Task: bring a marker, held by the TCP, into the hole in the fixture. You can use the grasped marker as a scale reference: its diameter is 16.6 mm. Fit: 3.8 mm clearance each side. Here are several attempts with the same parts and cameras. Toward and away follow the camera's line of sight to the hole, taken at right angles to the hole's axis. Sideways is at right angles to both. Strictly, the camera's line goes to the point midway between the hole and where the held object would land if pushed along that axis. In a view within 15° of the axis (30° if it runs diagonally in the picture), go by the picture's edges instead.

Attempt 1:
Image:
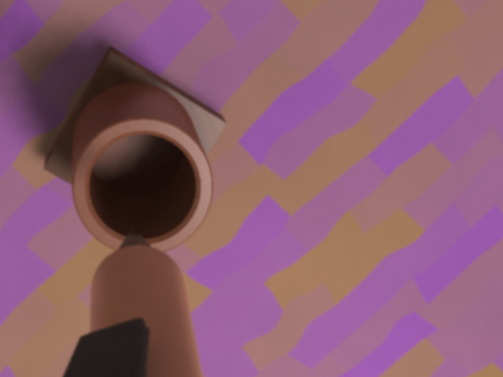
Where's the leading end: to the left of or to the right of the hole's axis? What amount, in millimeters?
3.6 mm left

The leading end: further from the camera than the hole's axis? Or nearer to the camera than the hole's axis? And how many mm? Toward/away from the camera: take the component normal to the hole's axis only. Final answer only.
0.7 mm further

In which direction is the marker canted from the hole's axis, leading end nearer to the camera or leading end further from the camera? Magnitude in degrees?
1° further
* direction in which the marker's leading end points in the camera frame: [-0.07, -0.43, 0.90]

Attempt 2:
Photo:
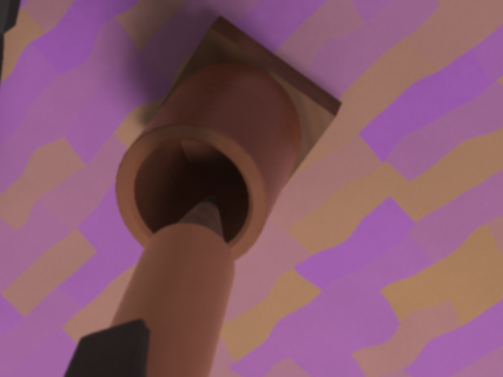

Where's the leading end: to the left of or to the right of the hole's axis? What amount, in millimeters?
3.6 mm right

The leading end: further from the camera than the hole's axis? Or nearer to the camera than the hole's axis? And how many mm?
3.8 mm nearer

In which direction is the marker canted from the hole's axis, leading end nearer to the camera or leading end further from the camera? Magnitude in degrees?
6° further
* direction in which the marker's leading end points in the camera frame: [0.13, -0.51, 0.85]

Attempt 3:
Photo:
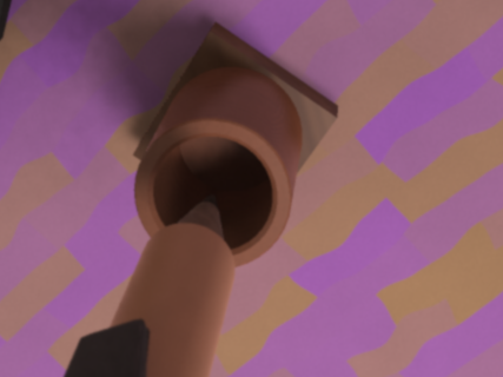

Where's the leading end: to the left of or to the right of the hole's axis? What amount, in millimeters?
0.0 mm

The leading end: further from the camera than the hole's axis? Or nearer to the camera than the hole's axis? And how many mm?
0.0 mm

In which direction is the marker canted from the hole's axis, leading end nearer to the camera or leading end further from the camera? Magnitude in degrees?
0°
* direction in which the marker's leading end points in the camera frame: [0.13, -0.51, 0.85]

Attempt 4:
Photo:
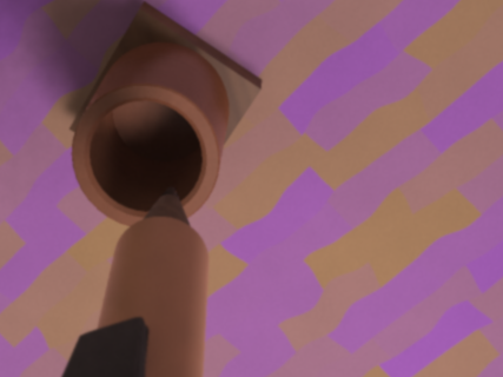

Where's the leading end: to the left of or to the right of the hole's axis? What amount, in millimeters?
7.0 mm right

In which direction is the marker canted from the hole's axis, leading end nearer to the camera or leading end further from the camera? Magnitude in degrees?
1° nearer
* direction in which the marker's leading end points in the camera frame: [0.03, -0.52, 0.85]

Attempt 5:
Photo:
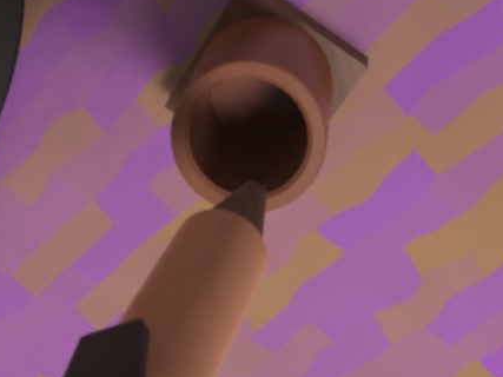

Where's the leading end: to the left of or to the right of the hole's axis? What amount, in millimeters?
4.9 mm right

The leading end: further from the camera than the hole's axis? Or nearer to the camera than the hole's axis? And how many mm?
2.1 mm further

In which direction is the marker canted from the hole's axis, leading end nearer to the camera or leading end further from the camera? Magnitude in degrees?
6° nearer
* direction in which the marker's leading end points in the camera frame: [0.26, -0.55, 0.79]

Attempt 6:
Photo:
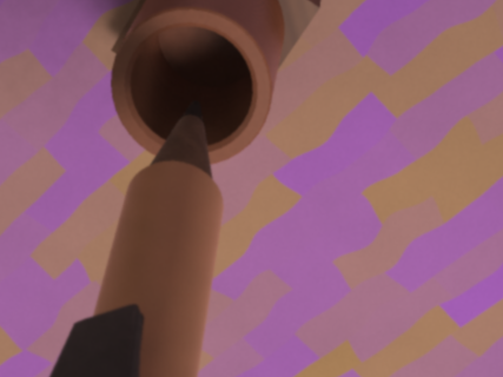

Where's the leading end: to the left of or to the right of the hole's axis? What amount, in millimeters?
1.8 mm right

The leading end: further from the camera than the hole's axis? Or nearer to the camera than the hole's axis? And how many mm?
0.7 mm nearer

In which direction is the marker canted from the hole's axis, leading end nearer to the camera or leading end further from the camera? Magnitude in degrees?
7° nearer
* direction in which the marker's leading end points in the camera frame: [0.10, -0.68, 0.72]

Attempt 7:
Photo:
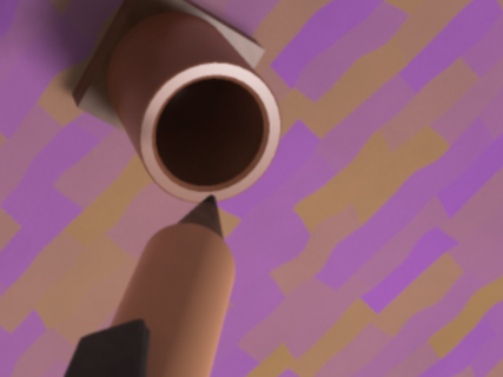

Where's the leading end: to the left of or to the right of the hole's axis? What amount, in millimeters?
5.9 mm left

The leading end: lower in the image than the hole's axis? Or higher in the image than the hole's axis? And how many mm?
3.8 mm lower

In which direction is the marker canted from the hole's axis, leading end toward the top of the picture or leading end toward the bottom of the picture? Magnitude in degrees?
3° down
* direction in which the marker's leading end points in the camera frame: [0.13, -0.51, 0.85]

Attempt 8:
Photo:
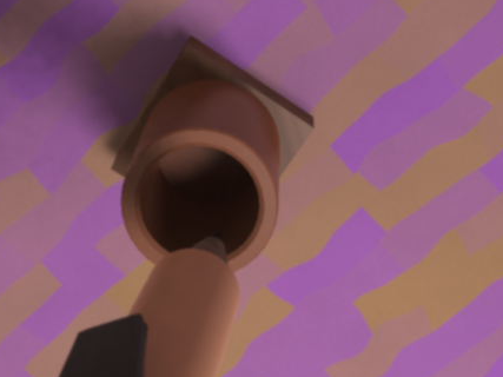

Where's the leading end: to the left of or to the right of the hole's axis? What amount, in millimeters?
4.7 mm right

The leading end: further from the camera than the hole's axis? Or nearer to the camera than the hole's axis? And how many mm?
5.0 mm further

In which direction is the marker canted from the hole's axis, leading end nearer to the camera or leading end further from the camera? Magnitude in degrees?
3° further
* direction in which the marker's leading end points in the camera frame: [0.14, -0.43, 0.89]
